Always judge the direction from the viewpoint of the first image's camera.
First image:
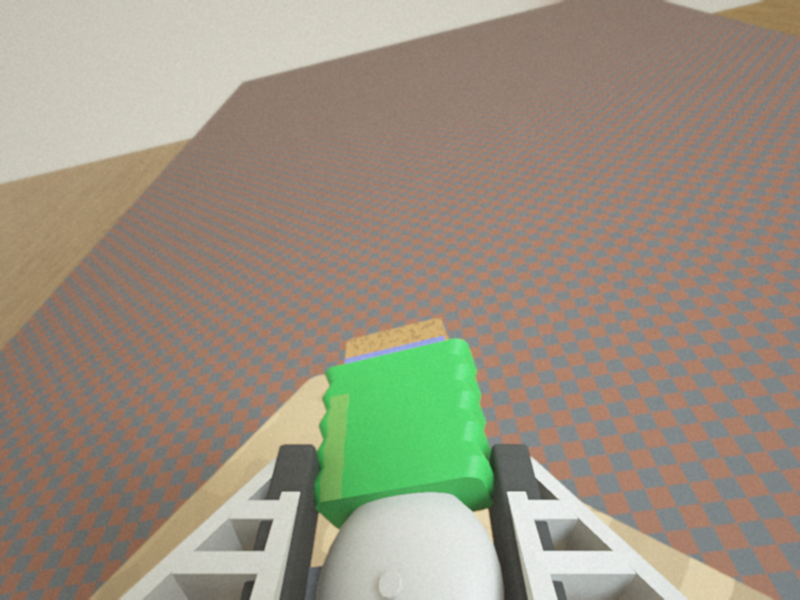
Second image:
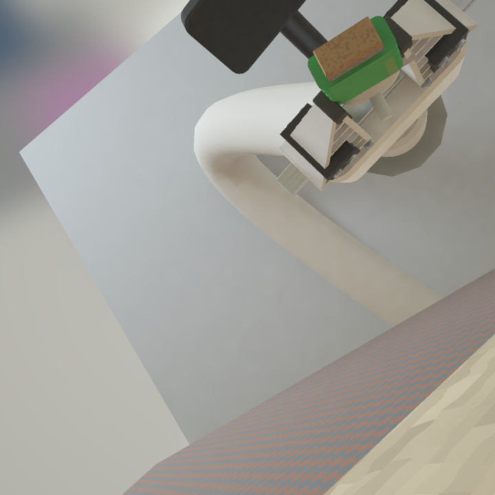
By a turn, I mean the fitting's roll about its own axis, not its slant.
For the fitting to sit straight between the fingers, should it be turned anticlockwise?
no
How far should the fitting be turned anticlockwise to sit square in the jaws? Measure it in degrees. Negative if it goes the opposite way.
-18
